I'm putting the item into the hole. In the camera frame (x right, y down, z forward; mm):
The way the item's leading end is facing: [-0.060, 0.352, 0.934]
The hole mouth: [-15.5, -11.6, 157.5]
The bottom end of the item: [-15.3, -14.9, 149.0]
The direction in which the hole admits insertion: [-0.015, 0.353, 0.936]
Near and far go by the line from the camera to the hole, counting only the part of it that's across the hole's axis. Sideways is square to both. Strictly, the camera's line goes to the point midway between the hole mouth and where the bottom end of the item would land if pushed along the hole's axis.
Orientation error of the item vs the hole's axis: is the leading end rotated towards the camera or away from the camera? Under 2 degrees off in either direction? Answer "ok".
ok
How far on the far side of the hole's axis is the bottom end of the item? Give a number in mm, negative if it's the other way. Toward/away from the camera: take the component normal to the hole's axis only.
0.1
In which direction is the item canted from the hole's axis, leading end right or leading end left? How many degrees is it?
3 degrees left
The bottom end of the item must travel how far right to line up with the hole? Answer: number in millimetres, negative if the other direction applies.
-0.1
